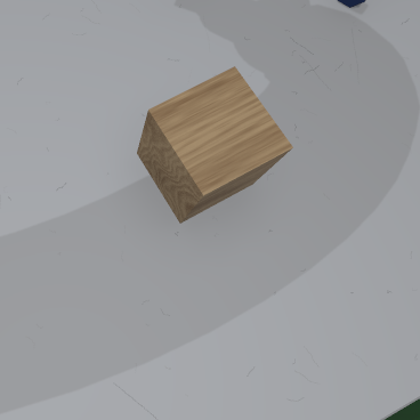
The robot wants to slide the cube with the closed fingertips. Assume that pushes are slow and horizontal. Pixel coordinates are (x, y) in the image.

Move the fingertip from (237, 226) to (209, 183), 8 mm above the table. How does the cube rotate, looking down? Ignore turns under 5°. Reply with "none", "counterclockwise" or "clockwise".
none
